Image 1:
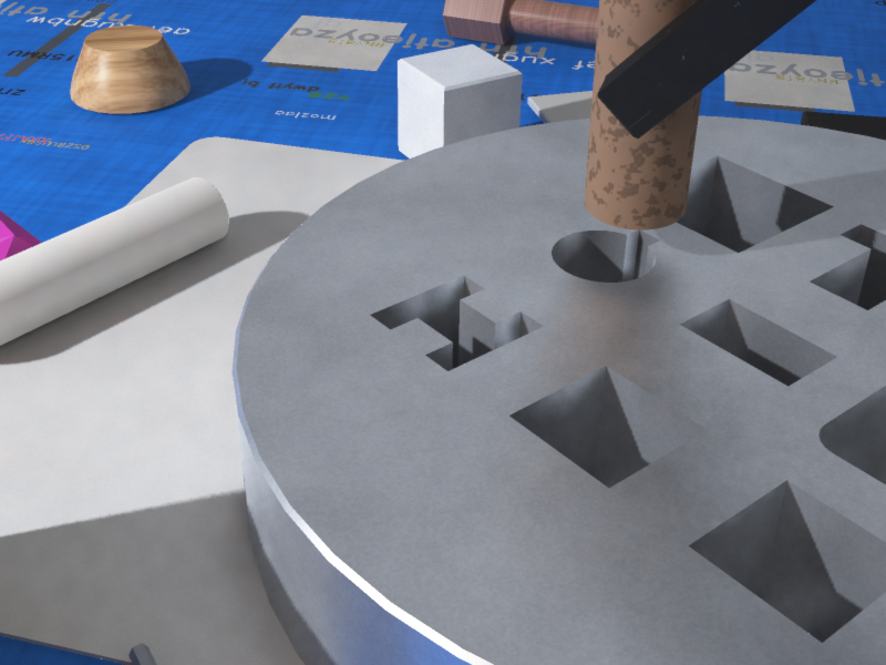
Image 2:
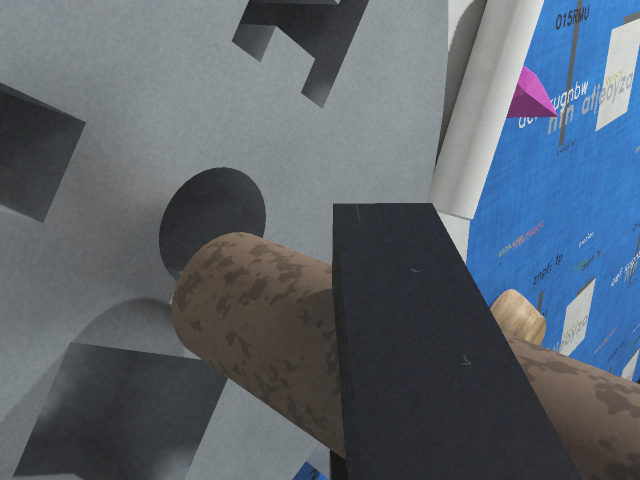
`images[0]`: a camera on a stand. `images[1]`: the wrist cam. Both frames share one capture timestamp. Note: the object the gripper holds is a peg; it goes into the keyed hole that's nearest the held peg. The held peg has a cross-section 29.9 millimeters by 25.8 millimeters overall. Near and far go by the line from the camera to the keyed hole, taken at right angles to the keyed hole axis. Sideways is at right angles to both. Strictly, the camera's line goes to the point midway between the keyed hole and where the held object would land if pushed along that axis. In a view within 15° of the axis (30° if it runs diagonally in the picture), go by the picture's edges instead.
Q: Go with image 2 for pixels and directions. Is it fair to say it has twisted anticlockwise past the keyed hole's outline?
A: Yes
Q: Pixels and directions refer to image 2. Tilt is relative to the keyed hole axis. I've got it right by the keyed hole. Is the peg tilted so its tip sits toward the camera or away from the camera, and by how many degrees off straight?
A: Tip away from the camera, 2°
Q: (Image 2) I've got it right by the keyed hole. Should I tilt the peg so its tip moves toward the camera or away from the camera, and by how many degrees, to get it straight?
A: Tip toward the camera, 2°
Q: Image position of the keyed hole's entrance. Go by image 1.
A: (603, 255)
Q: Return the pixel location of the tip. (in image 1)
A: (635, 203)
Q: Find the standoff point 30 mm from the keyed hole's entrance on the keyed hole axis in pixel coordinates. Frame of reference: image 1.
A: (614, 147)
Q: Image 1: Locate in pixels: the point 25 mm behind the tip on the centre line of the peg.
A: (644, 114)
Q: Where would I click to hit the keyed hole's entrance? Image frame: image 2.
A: (216, 229)
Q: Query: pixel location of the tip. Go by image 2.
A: (230, 295)
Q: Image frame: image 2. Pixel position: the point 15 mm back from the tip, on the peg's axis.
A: (279, 322)
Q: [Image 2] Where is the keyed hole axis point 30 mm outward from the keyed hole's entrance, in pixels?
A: (315, 278)
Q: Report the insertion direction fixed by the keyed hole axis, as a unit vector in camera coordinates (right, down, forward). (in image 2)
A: [-0.70, -0.30, 0.65]
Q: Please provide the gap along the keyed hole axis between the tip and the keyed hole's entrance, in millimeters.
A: 11.3
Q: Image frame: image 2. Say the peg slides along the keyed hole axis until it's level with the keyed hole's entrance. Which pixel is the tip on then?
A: (198, 276)
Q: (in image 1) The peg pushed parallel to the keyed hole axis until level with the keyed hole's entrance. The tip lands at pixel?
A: (630, 242)
